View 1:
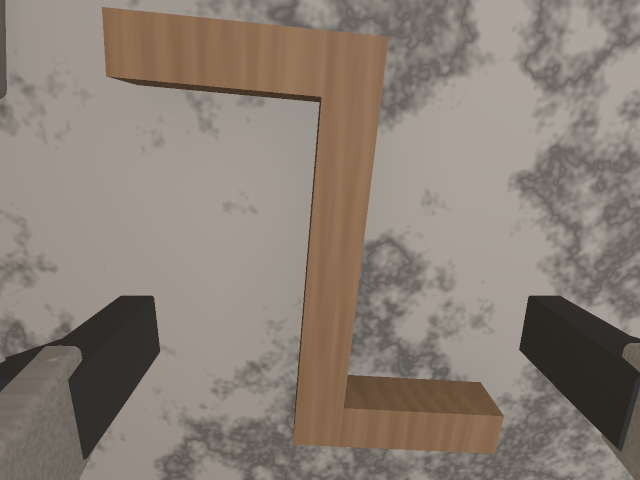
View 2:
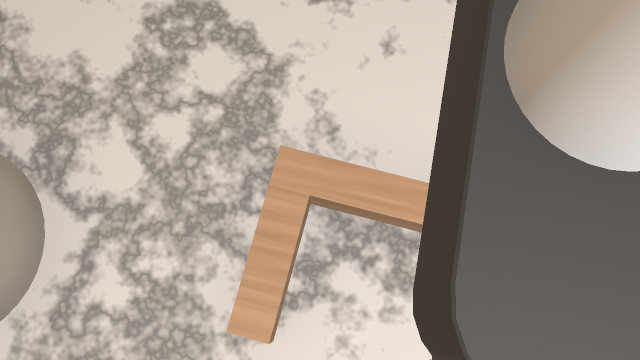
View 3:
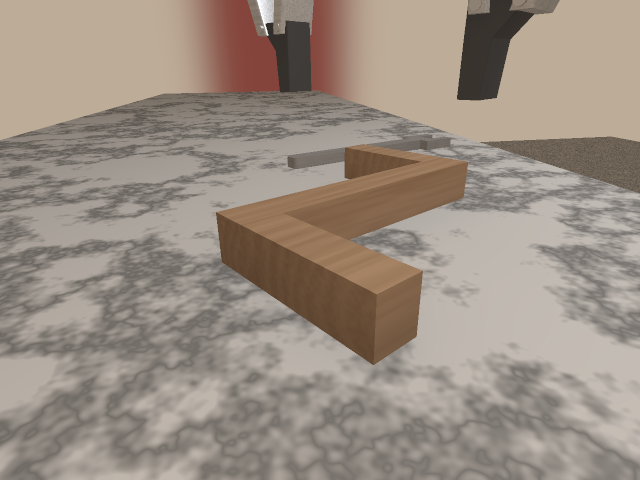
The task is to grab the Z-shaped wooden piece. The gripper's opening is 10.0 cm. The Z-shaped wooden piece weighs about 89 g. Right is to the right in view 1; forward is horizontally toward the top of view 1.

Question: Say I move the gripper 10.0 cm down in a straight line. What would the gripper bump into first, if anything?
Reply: The table
